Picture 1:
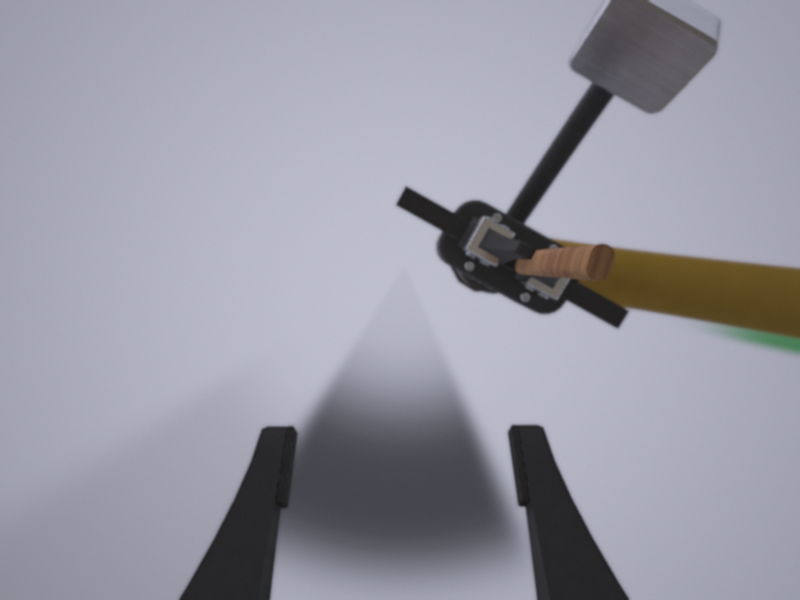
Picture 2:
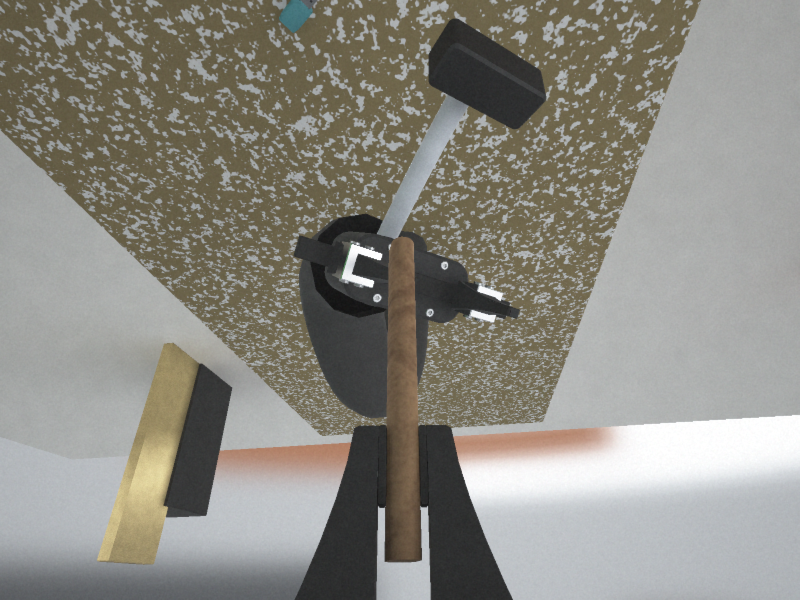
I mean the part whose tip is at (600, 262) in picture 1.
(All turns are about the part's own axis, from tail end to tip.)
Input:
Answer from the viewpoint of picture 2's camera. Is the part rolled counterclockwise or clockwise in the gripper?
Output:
clockwise

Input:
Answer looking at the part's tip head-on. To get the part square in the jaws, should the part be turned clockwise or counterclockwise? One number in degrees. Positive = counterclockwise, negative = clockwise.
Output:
-14

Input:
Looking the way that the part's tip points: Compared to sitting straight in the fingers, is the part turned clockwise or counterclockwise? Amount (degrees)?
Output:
clockwise, 14°

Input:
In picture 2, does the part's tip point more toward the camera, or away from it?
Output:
away
